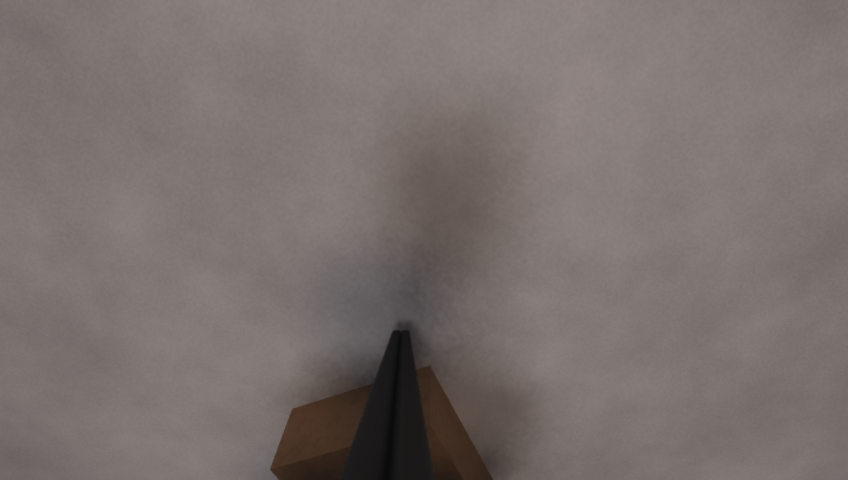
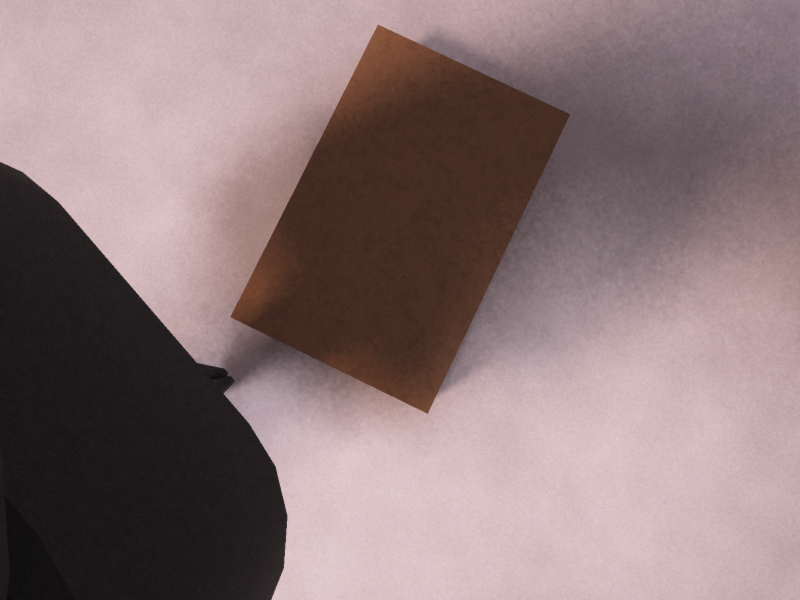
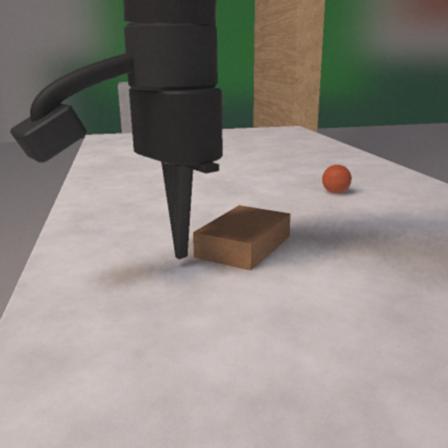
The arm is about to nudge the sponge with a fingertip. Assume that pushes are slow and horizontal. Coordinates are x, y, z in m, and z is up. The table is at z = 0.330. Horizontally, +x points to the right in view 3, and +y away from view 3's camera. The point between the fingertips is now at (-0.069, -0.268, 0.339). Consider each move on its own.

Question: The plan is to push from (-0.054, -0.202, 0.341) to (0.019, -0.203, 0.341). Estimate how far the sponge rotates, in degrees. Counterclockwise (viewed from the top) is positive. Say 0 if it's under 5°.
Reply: -43

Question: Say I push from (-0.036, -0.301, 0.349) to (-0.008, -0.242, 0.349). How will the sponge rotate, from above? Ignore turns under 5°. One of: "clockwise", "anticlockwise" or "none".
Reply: anticlockwise

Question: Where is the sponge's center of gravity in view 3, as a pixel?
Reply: (244, 234)

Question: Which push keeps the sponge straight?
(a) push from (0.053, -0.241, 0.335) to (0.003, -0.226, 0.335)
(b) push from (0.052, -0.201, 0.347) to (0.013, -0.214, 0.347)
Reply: (a)

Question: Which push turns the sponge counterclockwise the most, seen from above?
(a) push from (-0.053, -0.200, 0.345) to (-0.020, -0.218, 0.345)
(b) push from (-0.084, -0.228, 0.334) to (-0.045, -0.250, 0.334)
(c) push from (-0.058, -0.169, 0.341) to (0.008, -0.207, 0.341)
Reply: (b)

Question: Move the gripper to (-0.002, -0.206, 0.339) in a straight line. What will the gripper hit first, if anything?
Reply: The sponge

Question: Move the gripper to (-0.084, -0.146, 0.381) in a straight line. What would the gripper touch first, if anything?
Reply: Nothing

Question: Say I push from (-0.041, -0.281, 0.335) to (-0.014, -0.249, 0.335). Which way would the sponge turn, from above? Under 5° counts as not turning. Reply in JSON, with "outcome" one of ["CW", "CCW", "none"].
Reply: {"outcome": "CCW"}

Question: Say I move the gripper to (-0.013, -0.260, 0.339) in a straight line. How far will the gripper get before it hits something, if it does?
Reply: About 0.025 m

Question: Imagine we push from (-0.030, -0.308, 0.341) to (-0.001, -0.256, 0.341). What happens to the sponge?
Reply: It slides, and turns counterclockwise by about 15° (seen from above).

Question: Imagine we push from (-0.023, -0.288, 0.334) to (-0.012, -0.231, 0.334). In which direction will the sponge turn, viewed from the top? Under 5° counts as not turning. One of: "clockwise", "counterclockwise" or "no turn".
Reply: no turn

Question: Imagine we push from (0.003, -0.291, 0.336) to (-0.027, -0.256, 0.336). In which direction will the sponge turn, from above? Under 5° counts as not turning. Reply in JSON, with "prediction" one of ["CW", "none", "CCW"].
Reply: {"prediction": "CW"}

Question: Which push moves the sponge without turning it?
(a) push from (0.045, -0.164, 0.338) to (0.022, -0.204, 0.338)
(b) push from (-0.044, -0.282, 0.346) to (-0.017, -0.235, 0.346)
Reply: (b)

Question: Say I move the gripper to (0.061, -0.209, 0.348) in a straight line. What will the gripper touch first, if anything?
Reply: The sponge
